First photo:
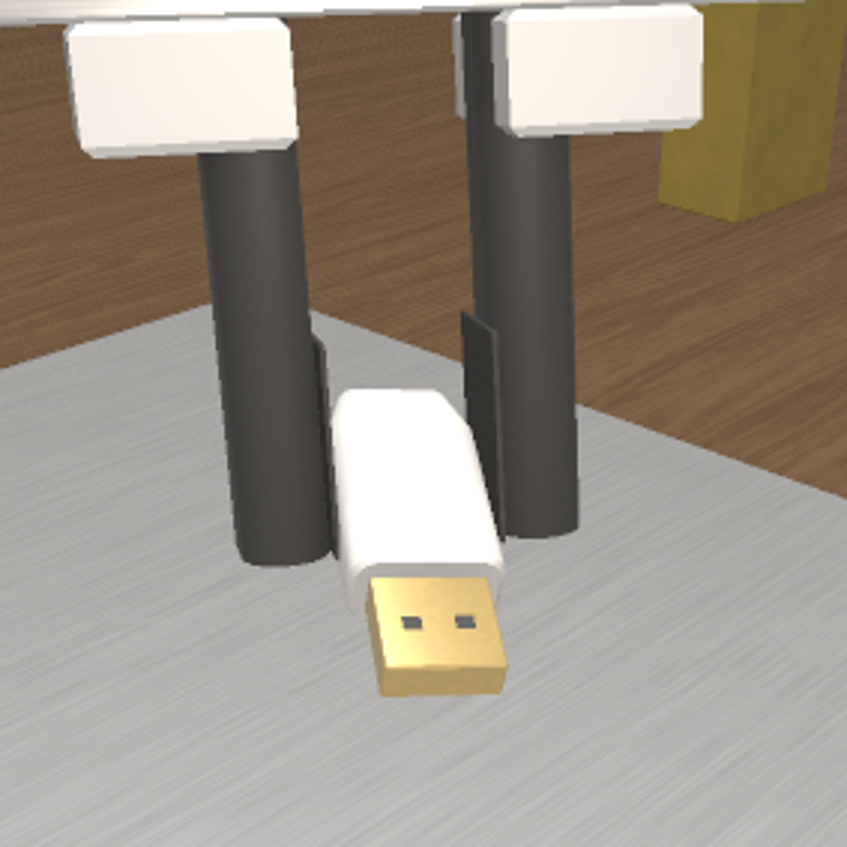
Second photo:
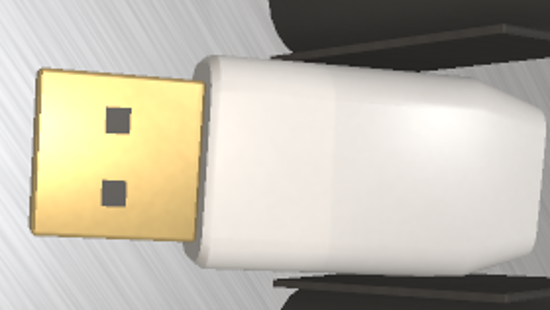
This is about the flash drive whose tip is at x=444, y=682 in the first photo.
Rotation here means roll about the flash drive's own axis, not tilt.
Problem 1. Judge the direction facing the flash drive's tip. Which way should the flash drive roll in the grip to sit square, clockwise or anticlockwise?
Anticlockwise
